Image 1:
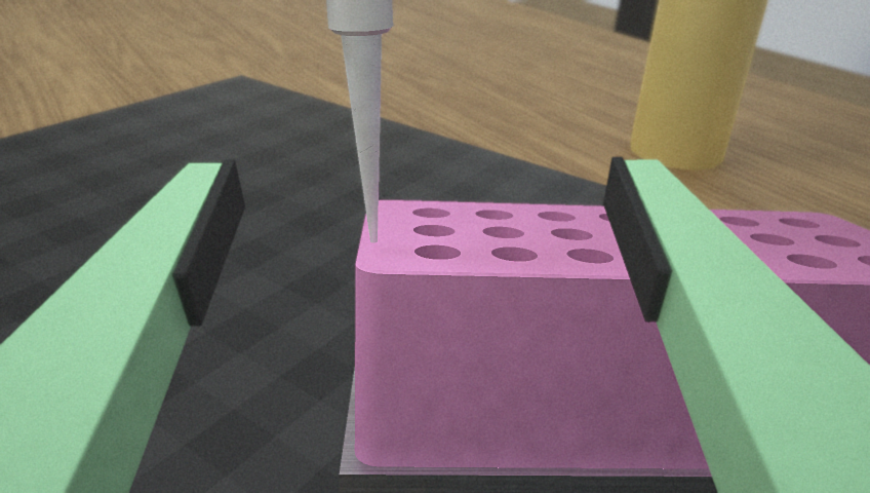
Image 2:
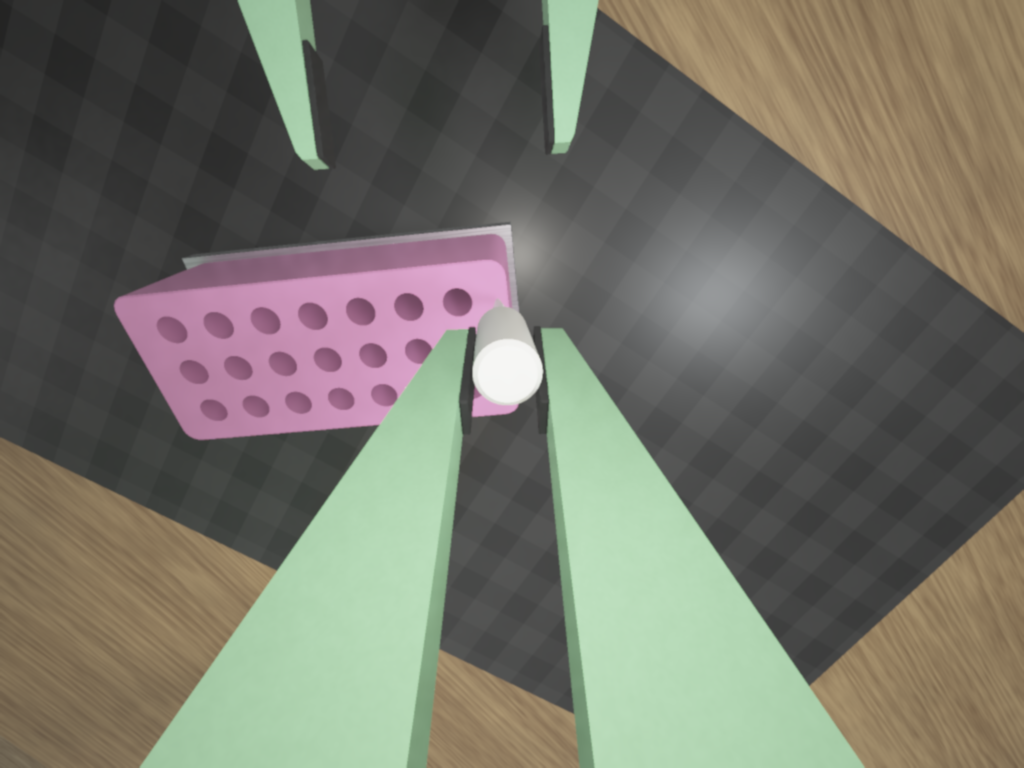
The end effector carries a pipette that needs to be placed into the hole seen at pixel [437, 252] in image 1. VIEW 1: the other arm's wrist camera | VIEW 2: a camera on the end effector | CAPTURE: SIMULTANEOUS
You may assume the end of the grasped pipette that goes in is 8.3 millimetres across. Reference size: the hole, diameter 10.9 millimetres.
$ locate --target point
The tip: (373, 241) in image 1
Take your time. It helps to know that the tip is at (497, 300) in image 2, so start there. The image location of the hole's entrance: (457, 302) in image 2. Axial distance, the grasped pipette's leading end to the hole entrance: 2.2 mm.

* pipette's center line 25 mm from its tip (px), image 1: (367, 137)
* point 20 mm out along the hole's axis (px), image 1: (441, 167)
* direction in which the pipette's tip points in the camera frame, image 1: [0.01, 0.89, 0.45]
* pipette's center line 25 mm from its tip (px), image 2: (499, 314)
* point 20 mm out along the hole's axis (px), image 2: (451, 322)
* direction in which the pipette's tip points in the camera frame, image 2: [-0.05, -0.35, 0.94]
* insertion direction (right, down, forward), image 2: [-0.01, -0.49, 0.87]
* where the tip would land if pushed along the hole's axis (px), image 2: (497, 298)
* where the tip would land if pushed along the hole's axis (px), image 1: (373, 250)

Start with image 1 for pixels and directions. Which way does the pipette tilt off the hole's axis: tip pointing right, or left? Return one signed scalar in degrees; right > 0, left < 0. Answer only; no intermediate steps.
3

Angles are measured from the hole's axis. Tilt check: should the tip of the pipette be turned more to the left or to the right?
left

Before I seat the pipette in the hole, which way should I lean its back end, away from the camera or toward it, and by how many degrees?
Away from the camera, by 9 degrees.
